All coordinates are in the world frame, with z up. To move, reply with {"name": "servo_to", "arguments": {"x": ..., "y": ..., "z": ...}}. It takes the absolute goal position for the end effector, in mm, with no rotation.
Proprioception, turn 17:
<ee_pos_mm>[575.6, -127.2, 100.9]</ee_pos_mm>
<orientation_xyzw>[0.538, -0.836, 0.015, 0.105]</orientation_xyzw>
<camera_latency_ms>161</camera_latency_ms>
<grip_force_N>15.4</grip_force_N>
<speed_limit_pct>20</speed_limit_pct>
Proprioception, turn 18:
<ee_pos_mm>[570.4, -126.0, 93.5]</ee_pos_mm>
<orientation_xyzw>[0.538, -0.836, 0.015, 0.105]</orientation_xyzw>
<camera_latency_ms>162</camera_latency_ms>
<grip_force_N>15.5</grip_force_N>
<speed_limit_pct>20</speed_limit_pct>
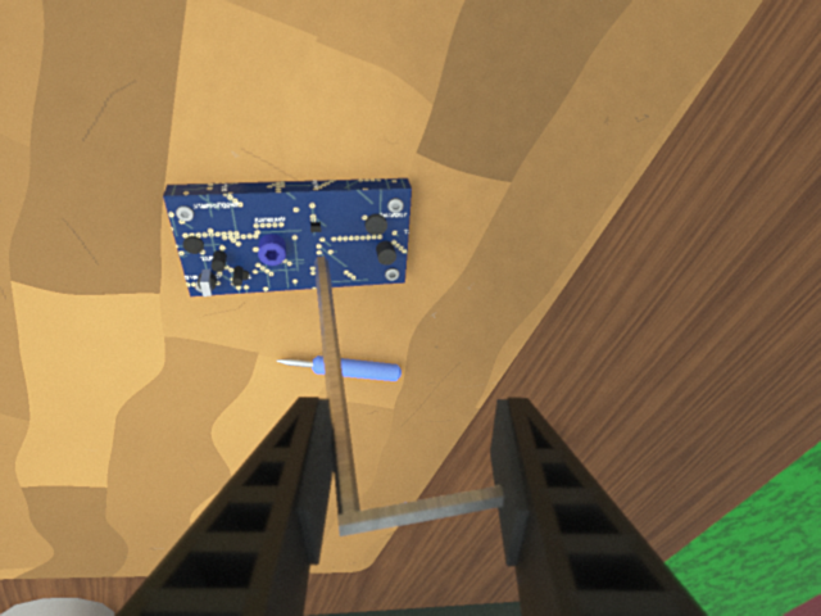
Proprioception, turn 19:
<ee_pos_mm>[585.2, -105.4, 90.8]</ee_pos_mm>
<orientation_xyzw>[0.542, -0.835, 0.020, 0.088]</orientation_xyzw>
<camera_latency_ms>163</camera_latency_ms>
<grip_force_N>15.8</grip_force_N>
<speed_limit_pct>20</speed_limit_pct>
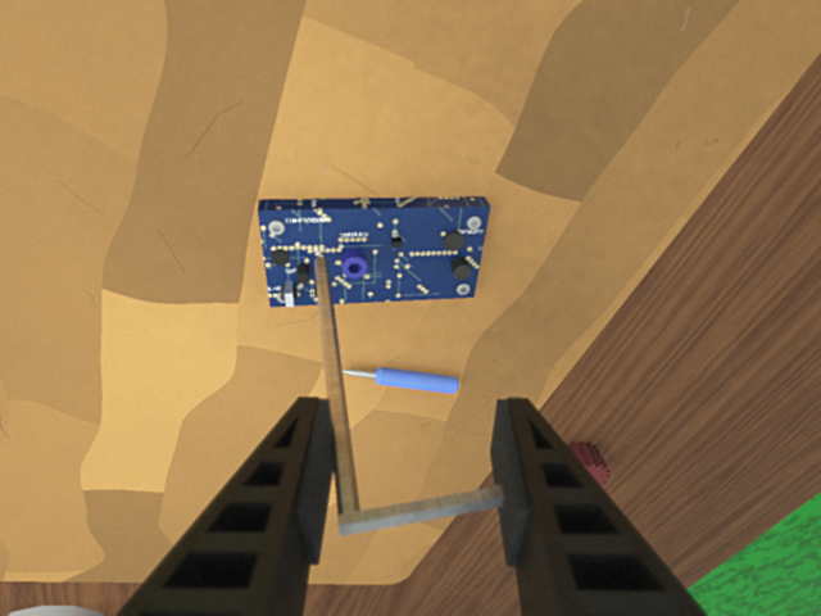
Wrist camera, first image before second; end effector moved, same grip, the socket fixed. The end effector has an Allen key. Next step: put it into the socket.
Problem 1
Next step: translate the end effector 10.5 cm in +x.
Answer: {"name": "servo_to", "arguments": {"x": 690.2, "y": -105.4, "z": 90.8}}
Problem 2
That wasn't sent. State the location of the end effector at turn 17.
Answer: [575.6, -127.2, 100.9]
